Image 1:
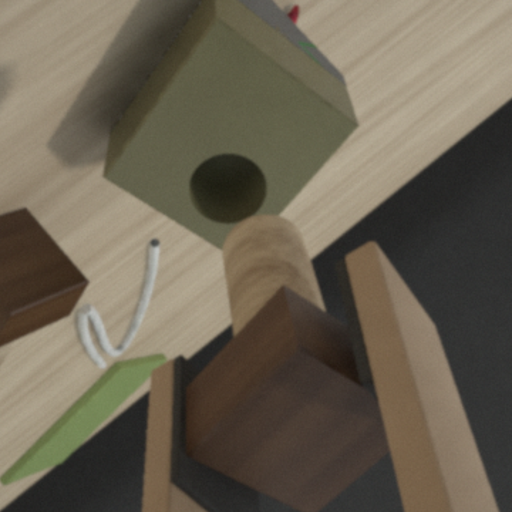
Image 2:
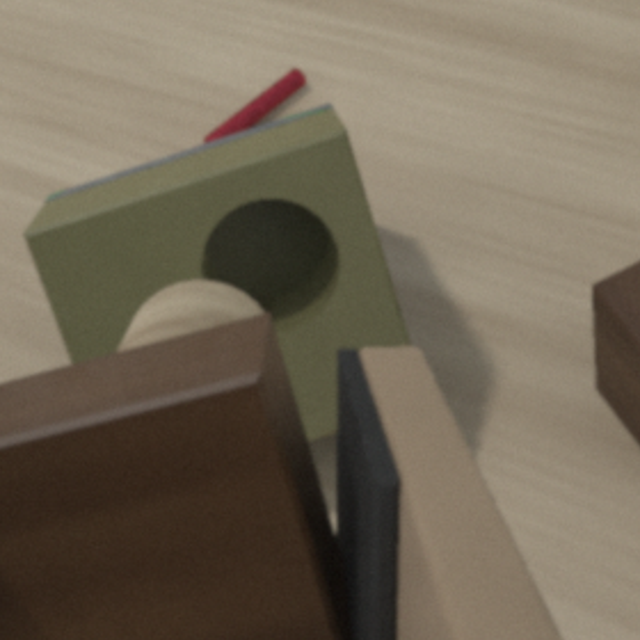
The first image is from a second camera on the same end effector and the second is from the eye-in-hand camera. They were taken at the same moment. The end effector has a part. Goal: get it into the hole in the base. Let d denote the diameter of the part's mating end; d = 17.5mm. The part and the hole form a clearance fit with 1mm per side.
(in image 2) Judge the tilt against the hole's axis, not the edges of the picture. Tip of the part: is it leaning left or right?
Right.

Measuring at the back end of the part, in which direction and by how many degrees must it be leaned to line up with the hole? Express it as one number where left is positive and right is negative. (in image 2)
-4°

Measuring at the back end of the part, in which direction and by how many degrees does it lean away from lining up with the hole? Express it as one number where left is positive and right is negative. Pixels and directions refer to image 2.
+4°

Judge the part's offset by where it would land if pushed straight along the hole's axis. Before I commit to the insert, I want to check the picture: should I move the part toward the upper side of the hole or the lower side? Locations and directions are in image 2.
Move it toward the upper side in the picture.

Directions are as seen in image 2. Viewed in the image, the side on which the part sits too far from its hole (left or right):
Left

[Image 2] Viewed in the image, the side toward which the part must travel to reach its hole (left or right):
Right
